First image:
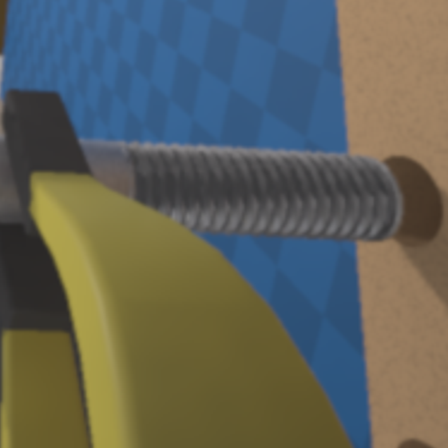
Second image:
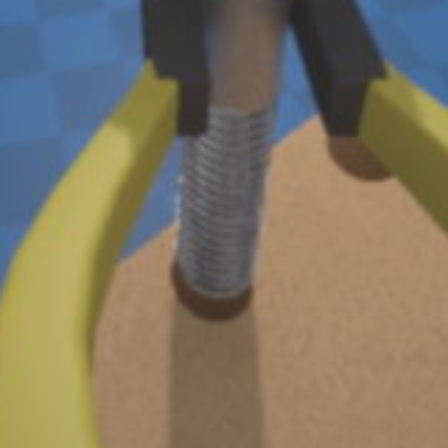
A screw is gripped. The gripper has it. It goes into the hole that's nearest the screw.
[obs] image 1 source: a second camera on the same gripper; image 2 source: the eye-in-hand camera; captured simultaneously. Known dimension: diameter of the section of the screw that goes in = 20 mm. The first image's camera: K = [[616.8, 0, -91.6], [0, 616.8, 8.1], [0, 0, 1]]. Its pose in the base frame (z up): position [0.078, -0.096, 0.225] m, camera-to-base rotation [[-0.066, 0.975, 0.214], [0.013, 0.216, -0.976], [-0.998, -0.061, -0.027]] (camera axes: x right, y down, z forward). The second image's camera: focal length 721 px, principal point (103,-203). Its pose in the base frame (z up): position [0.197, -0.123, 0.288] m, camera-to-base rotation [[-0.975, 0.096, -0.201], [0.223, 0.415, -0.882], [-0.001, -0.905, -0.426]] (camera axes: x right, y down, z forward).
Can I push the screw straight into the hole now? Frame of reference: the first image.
Yes. It's lined up and straight, so guide it straight in.
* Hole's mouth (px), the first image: (403,200)
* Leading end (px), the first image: (371,198)
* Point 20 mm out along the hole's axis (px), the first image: (320,195)
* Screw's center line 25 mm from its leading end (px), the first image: (266,192)
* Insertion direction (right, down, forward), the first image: [1.00, 0.06, 0.03]
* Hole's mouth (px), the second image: (212,277)
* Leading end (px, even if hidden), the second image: (214,258)
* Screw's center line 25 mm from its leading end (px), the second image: (221,189)
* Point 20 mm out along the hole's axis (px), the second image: (217,225)
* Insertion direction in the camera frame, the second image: [0.00, 0.90, 0.43]
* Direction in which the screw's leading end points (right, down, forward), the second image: [0.00, 0.91, 0.42]
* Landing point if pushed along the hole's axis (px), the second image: (212,278)
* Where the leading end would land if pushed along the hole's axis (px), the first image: (404,199)
